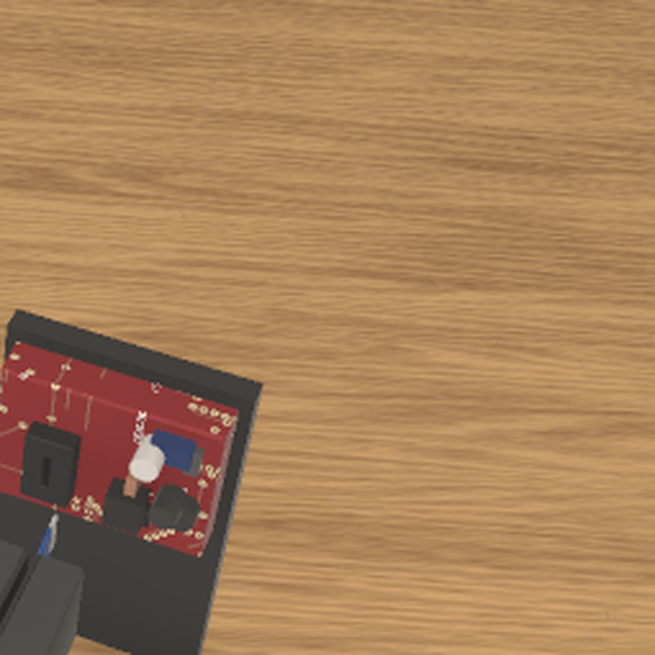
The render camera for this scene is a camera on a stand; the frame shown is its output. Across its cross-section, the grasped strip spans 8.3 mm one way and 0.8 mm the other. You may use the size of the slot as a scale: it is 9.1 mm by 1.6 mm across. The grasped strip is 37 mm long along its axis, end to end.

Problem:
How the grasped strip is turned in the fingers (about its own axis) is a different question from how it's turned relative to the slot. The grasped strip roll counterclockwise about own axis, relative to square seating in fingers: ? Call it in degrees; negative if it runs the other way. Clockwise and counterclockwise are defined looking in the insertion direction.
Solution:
2
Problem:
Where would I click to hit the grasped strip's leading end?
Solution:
[54, 528]
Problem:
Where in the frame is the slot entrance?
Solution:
[45, 472]
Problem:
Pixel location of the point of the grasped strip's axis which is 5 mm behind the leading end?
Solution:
[47, 544]
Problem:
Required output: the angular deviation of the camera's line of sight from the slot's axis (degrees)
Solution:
48°
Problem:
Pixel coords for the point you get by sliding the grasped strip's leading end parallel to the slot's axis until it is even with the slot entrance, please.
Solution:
[75, 488]
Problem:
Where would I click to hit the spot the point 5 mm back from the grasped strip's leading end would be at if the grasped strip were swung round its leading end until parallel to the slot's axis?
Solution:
[46, 544]
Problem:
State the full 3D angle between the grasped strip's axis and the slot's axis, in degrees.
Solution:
4°
